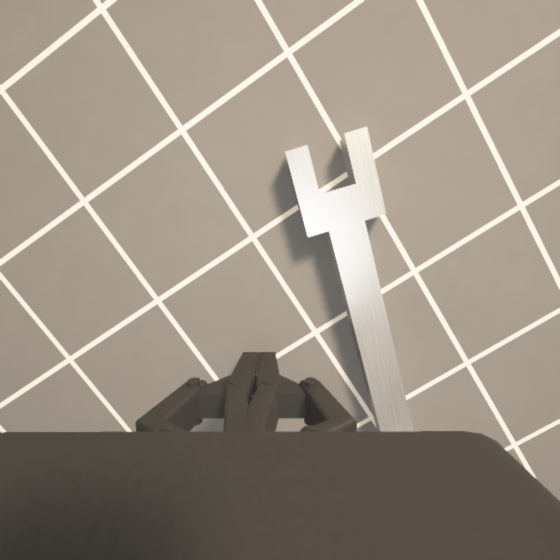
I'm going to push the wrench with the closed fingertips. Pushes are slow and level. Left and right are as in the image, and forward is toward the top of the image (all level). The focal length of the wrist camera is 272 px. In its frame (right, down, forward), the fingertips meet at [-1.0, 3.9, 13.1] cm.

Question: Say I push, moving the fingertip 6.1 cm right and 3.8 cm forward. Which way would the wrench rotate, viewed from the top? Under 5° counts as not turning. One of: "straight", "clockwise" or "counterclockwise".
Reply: clockwise

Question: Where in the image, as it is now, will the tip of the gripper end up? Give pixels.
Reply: [392, 282]

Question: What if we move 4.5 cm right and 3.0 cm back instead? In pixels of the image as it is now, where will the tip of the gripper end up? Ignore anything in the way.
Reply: [349, 418]

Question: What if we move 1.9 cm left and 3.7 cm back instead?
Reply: [221, 429]
